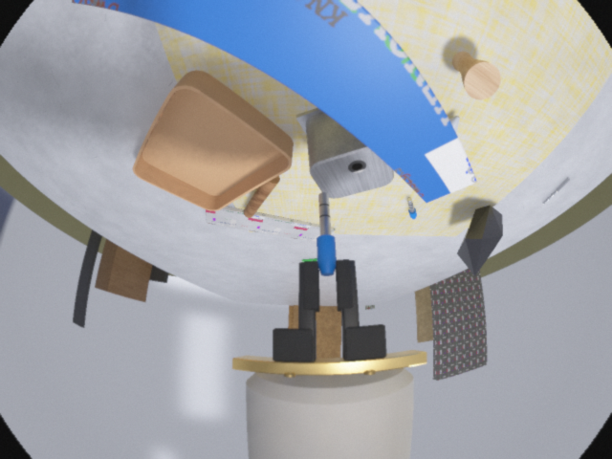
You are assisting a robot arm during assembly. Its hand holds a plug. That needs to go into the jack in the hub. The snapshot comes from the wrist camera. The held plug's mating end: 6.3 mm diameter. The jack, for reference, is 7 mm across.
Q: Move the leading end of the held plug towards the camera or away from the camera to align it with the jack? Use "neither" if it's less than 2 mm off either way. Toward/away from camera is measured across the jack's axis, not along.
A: Towards
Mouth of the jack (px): (357, 166)
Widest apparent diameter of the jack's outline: 11 px
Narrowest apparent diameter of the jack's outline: 7 px
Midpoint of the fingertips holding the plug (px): (327, 264)
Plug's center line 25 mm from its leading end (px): (325, 230)
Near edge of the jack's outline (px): (356, 162)
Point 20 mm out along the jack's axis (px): (363, 193)
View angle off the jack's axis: 49 degrees
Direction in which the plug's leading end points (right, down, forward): [0.00, -0.89, 0.45]
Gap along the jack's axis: 9.8 mm
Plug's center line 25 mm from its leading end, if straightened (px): (327, 230)
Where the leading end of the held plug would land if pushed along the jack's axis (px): (322, 181)
